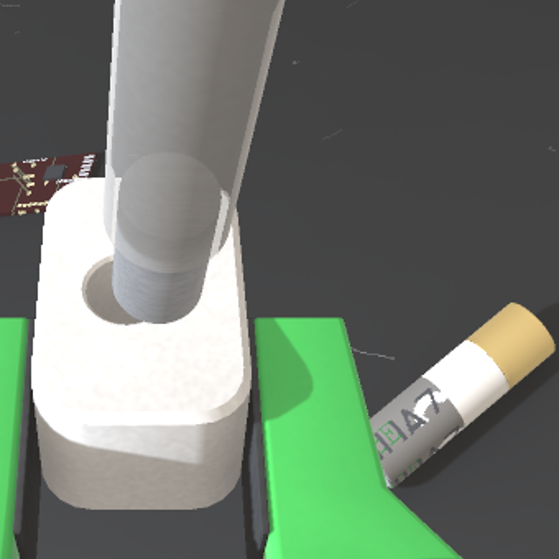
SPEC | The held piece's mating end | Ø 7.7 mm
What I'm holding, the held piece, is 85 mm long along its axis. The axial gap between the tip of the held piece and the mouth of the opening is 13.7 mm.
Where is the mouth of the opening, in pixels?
[127, 287]
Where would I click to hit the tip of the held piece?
[157, 284]
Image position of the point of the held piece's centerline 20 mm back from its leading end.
[176, 152]
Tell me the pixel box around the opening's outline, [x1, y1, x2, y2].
[85, 256, 168, 321]
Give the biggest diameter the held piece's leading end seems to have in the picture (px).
91
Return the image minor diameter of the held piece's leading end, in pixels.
81
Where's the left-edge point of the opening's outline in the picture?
[85, 287]
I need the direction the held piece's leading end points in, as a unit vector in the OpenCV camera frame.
[-0.06, 0.60, 0.80]
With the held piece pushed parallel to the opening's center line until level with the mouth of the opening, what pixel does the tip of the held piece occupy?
[155, 377]
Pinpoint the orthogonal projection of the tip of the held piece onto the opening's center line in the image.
[126, 193]
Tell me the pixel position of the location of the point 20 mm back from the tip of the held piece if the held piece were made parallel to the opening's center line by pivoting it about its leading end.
[159, 110]
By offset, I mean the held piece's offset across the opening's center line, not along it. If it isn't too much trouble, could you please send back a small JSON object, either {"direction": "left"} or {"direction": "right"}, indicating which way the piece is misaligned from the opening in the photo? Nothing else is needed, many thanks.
{"direction": "right"}
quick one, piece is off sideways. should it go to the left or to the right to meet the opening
to the left
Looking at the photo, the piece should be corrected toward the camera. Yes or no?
No
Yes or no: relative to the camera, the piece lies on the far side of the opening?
No
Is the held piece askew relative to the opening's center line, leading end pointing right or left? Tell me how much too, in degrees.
3° left
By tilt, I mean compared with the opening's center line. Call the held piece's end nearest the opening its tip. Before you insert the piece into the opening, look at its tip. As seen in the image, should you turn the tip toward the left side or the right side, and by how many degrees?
The right side, 3 degrees
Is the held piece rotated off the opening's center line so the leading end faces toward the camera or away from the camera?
away
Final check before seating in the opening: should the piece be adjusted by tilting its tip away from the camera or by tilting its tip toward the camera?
It should be adjusted by tilting its tip 11° toward the camera.
